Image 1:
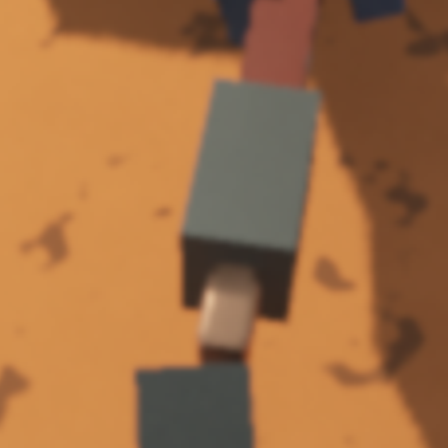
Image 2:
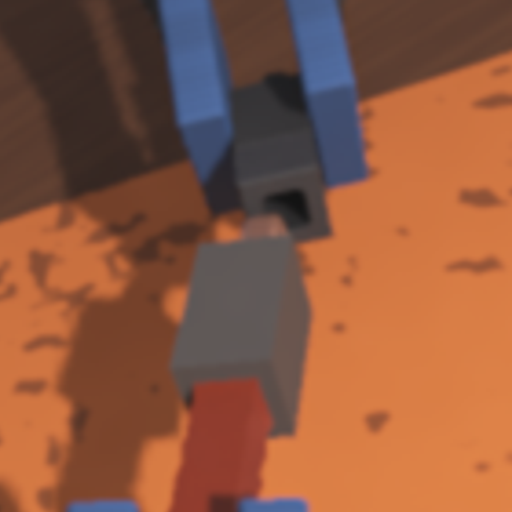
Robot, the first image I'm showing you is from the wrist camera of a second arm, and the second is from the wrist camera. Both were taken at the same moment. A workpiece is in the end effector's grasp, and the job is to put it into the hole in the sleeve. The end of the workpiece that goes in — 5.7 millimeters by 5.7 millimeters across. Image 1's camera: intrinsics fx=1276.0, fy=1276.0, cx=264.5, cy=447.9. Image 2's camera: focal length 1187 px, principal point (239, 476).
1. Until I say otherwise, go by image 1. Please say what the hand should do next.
Tilt the workpiece's rear end 12° left and 8° toward the camera, pivoting on its tip. Move the workpiece 3.1 mm left. Then push it straight in.

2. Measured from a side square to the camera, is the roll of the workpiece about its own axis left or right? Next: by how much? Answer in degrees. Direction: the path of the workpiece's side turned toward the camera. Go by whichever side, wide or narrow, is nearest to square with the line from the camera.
Can't tell exactly from this view: somewhere between 26° left and 8° right. I'd look again from closer, or from another side.
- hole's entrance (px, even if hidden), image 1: (193, 386)
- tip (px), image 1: (221, 358)
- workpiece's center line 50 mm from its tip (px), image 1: (284, 23)
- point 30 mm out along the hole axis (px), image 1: (181, 141)
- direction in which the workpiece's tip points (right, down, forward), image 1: [-0.14, 0.86, -0.49]
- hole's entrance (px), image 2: (286, 212)
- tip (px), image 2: (266, 229)
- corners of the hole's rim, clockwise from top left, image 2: (260, 197), (303, 187), (312, 226), (269, 235)
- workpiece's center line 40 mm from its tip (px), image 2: (225, 449)
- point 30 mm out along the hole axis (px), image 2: (304, 331)
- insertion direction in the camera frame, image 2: [-0.04, -0.65, 0.76]
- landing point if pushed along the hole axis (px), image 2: (265, 218)
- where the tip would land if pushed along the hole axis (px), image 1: (223, 386)

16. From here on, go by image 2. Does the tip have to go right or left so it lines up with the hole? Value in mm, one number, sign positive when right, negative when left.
3.0
